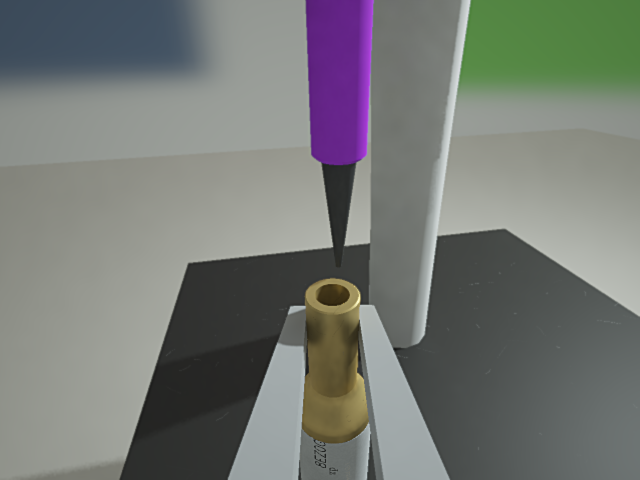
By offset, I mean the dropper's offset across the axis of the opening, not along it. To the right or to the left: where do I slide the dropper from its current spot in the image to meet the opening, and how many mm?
To the left, 1.9 mm
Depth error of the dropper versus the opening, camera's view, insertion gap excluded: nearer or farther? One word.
farther
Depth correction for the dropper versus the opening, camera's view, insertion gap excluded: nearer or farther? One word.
nearer
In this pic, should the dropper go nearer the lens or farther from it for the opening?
Nearer
